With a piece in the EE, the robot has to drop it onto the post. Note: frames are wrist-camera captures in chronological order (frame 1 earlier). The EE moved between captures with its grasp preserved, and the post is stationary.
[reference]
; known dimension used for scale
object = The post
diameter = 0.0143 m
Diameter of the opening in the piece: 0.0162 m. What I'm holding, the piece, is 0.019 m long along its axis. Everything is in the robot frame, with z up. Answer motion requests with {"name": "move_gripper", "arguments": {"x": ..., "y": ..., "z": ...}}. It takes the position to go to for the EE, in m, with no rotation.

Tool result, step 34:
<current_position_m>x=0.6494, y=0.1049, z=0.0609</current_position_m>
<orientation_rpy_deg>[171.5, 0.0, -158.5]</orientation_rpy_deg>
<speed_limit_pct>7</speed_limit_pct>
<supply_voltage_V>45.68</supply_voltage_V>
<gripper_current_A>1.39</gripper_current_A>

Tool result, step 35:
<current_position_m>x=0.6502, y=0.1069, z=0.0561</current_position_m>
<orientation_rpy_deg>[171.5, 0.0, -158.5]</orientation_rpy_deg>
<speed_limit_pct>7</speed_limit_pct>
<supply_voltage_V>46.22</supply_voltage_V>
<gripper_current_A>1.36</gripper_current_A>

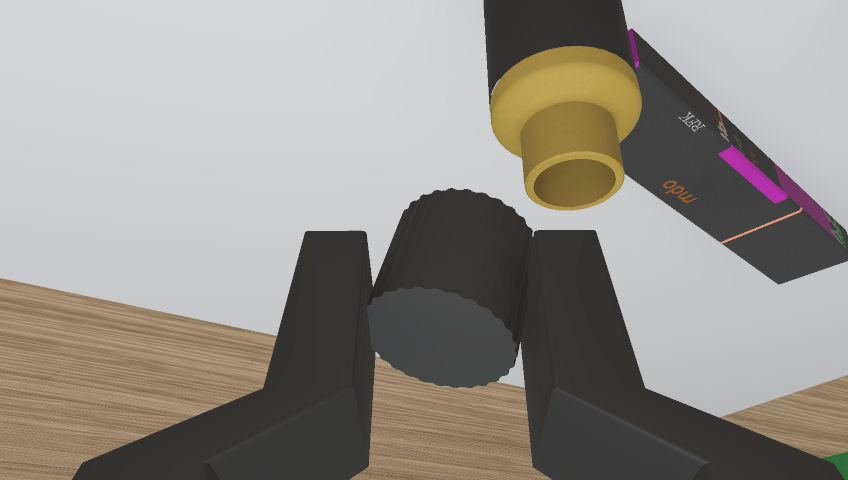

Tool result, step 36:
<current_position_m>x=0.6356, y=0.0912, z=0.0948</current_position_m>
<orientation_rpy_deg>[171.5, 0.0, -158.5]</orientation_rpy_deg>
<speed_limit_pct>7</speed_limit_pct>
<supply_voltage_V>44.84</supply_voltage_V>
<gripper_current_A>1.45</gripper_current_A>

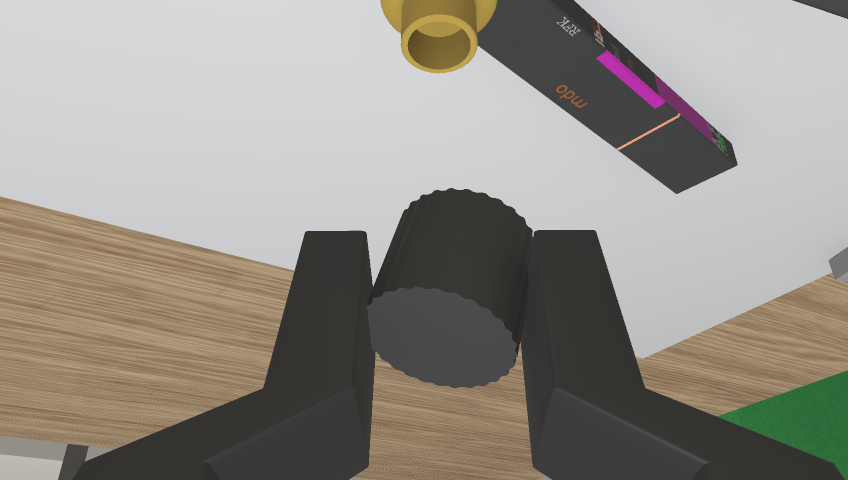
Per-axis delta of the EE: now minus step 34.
x=-0.0138, y=-0.0137, z=0.0339
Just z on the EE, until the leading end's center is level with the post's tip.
{"name": "move_gripper", "arguments": {"x": 0.6356, "y": 0.0912, "z": 0.0525}}
